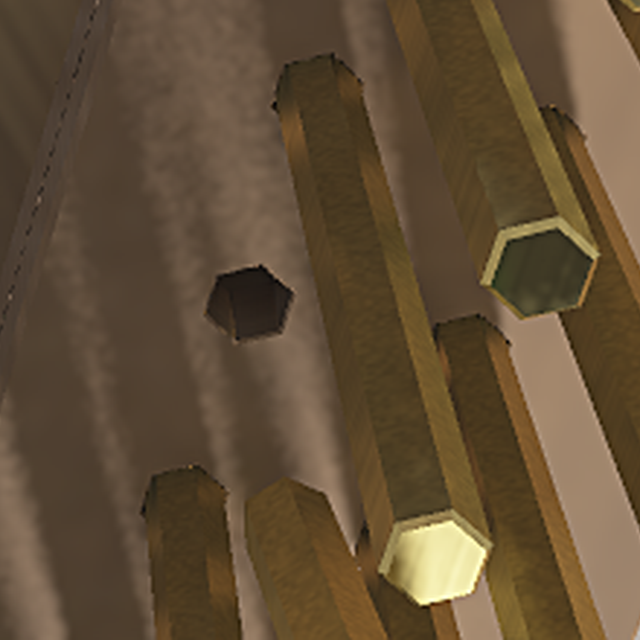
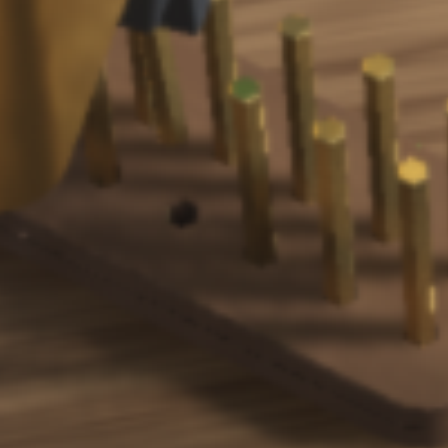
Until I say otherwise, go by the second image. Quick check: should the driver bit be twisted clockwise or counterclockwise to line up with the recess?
clockwise
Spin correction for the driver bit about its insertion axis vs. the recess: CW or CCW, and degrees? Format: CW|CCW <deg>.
CW 16
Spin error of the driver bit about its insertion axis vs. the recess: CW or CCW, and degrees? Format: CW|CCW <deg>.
CCW 16
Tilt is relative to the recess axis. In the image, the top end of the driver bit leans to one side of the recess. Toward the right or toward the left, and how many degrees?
Toward the left, 3°
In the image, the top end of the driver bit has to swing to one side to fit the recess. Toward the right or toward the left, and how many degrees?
Toward the right, 3°
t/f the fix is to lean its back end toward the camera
true
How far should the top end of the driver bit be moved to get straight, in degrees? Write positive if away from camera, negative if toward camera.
-8°
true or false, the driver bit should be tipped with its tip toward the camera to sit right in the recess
false
